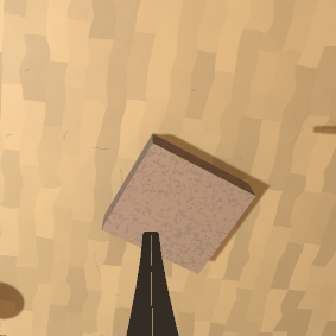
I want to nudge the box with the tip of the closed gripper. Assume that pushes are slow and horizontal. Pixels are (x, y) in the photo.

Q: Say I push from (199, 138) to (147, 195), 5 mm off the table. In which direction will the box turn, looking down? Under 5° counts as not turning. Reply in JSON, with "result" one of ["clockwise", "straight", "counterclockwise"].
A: {"result": "counterclockwise"}
